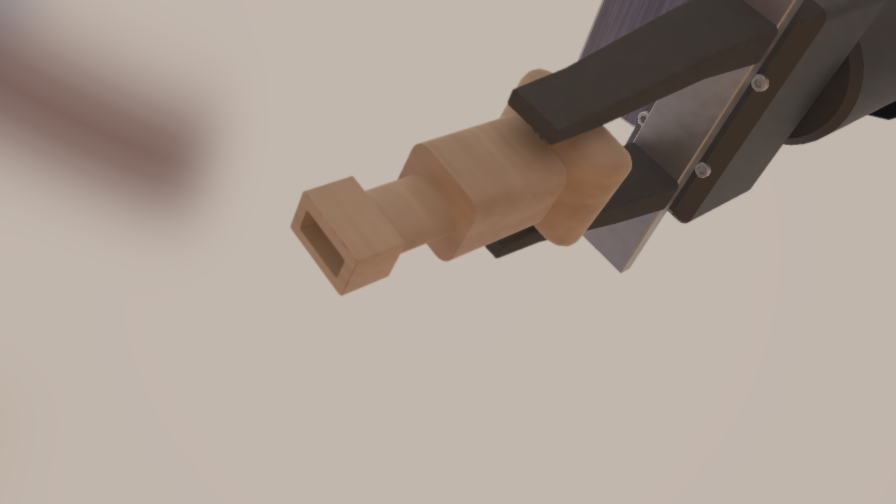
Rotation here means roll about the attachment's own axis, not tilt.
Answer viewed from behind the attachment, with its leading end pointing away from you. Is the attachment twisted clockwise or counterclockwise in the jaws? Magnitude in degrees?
5° counterclockwise
